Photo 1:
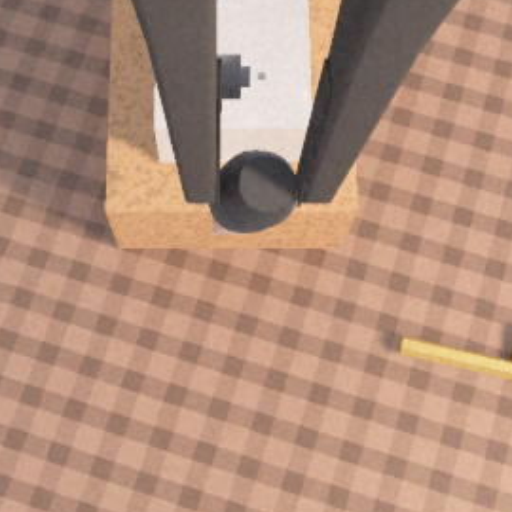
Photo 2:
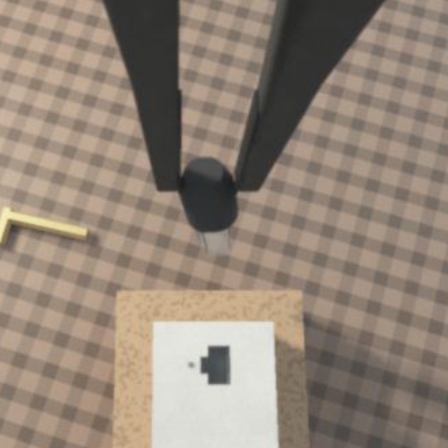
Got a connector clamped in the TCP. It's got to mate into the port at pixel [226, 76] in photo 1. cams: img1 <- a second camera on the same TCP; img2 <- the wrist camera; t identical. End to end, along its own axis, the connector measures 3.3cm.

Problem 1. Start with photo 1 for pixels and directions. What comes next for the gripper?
Tilt the connector's tail end 11.0° left and 13.5° farther from the camera, pivoting on its leading end. Shift the connector 2 mm left and 37 mm farther from the camera. Then guide it straight in.
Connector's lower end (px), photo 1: (228, 207)
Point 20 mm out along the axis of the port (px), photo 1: (227, 27)
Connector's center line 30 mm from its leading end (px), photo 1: (262, 186)
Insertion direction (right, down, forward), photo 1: [0.00, 0.23, 0.97]
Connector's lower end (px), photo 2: (218, 239)
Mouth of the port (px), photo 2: (219, 364)
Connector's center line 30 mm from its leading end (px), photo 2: (205, 180)
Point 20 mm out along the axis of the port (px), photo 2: (224, 360)
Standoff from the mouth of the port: 10 mm
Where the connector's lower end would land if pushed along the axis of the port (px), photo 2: (216, 247)
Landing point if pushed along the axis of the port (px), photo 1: (227, 223)
